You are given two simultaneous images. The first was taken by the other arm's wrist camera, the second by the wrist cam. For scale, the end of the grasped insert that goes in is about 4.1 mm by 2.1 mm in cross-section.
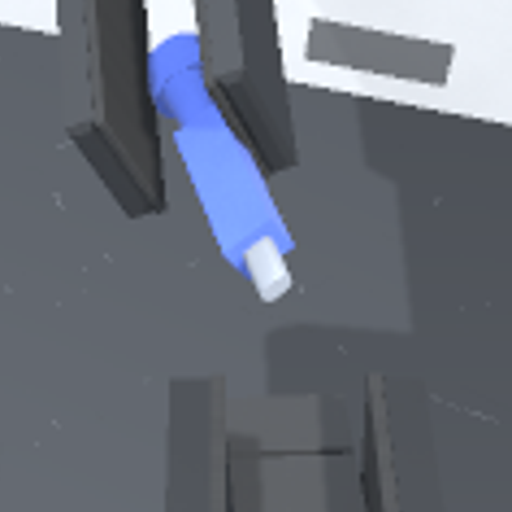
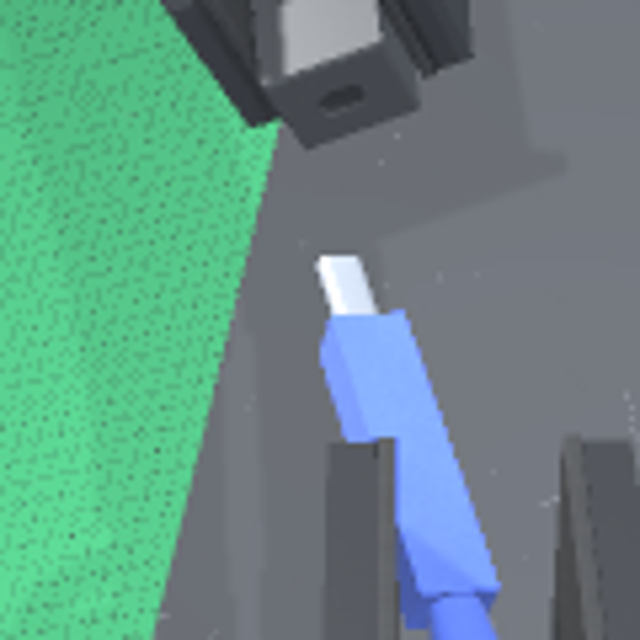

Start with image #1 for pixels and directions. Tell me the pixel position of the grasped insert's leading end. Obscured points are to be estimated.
(276, 288)
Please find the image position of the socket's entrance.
(281, 434)
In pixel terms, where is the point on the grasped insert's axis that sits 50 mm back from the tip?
(189, 94)
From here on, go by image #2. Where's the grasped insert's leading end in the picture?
(338, 263)
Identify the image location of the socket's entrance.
(342, 100)
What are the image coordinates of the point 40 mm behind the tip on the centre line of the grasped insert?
(456, 618)
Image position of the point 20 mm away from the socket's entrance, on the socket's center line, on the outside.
(364, 260)
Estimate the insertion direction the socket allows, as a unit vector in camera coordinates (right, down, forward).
[-0.12, -0.86, 0.50]
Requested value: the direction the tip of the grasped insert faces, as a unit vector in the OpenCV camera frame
[-0.26, -0.81, 0.52]
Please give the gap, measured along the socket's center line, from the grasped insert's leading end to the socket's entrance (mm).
22 mm
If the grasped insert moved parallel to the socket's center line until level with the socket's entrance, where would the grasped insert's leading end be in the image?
(314, 80)
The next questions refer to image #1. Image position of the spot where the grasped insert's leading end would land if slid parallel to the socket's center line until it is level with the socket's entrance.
(294, 405)
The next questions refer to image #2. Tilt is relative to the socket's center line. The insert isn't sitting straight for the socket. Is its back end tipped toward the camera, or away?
Toward
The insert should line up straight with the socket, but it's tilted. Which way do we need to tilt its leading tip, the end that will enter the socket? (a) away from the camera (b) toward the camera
b
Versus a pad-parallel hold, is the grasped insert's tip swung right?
no
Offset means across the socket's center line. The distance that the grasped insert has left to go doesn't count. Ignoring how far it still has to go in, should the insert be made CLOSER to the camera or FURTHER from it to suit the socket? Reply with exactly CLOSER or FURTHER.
FURTHER
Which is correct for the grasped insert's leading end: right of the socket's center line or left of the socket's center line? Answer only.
left
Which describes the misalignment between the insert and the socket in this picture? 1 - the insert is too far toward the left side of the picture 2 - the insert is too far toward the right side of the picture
1
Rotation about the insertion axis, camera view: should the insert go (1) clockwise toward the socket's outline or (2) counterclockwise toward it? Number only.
2
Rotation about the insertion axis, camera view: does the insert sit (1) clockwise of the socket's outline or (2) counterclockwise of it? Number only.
1
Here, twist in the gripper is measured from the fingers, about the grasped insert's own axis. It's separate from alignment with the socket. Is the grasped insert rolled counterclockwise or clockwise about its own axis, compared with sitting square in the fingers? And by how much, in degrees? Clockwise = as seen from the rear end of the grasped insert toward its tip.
Hard to tell from this view: somewhere between 26.0 deg clockwise and 7.0 deg counterclockwise. A closer look or another angle would help.
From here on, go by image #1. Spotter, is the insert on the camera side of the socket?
Yes
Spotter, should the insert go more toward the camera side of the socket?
No
